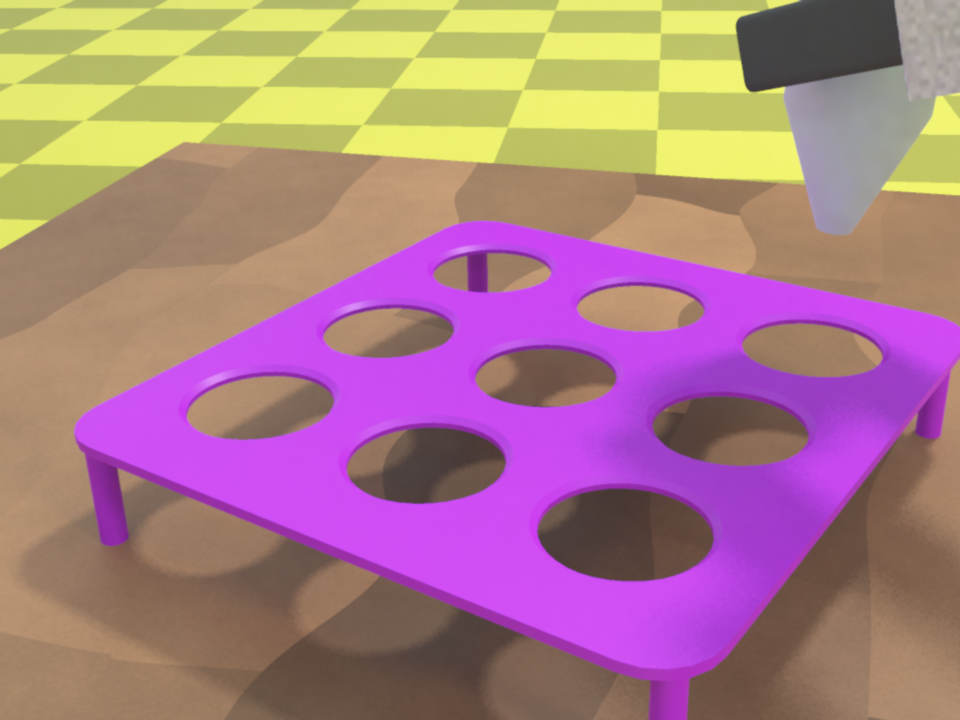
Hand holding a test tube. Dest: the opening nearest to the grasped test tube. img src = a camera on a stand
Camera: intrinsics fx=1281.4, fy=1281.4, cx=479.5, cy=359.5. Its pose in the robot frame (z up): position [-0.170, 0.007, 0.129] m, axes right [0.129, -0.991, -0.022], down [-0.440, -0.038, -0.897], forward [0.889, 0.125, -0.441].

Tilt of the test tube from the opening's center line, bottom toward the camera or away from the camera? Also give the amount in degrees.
1.9° toward
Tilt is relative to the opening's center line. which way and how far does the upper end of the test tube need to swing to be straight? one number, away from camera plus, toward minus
-1.9°
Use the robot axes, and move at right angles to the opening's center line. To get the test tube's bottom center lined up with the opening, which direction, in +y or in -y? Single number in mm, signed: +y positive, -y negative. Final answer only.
1.5
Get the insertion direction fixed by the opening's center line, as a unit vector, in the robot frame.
[0.00, 0.00, -1.00]
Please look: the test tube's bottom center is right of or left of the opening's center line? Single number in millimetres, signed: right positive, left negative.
1.7
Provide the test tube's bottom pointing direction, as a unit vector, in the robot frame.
[-0.02, 0.08, -1.00]
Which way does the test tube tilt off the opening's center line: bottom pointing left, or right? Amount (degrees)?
4.2° left
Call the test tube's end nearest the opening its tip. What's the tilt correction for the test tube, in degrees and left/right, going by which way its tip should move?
4.2° right
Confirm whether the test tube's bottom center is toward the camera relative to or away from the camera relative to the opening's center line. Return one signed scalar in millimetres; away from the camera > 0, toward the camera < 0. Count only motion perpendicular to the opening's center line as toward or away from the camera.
-1.4
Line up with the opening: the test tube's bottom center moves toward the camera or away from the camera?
Away
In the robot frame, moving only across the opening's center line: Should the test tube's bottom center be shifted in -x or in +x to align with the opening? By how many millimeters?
1.6 mm +x
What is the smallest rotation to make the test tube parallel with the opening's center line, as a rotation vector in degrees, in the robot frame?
[-4, -1, 0]
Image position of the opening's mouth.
x=812, y=343
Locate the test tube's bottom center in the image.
x=833, y=228
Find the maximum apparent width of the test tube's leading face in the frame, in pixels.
36
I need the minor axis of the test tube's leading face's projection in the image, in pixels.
11
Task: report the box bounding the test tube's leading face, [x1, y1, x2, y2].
[816, 223, 851, 234]
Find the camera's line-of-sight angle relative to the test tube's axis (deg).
72.0
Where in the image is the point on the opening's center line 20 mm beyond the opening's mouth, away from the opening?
x=822, y=244
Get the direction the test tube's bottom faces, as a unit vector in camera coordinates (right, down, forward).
[-0.06, 0.90, 0.43]
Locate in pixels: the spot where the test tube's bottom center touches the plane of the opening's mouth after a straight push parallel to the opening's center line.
x=821, y=347
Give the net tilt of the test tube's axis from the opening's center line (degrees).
4.6
